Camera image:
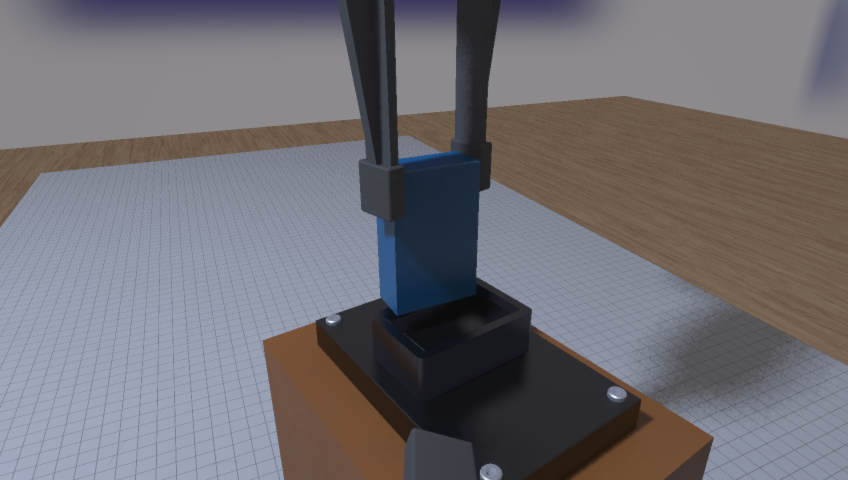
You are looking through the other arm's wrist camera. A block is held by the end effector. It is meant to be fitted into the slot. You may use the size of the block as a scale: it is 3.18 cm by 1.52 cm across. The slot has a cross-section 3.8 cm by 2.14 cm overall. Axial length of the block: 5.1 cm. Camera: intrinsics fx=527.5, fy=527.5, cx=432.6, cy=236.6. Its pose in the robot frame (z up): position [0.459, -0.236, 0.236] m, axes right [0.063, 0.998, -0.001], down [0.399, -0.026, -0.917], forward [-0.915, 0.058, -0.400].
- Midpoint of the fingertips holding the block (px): [429, 198]
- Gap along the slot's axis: 0.7 mm
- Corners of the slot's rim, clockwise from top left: [390, 316], [474, 285], [512, 308], [425, 345]

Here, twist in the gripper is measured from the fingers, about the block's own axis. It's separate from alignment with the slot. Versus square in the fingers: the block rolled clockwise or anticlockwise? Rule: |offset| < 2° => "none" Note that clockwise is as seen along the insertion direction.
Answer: Clockwise

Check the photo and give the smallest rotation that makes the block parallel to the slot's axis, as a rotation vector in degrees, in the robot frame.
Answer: [0, 0, 0]
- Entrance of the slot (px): [452, 312]

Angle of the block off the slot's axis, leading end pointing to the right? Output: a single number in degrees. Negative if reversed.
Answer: 0
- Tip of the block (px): [428, 296]
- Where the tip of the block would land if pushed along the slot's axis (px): [428, 298]
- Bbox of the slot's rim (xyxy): [390, 285, 512, 345]

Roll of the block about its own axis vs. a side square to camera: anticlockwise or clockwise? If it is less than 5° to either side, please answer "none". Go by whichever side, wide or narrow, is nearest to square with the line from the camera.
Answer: Anticlockwise

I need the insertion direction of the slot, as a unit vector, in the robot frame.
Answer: [0.00, 0.00, -1.00]
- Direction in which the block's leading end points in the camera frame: [0.00, 0.92, 0.40]

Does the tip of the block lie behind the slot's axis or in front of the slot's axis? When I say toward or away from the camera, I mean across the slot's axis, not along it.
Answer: Behind

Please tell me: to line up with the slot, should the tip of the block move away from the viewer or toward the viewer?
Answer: Toward
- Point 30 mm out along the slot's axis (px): [453, 234]

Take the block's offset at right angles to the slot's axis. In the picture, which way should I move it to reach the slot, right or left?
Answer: right

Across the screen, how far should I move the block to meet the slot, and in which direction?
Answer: 8.7 mm to the right

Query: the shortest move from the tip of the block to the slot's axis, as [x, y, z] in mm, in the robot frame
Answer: [10.5, 7.9, 0.0]

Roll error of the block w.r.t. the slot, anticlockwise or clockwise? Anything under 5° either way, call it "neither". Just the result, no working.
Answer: Clockwise
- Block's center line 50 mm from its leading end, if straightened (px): [427, 164]
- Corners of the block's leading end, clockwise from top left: [382, 298], [454, 279], [473, 295], [398, 316]
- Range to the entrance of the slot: 18.7 cm
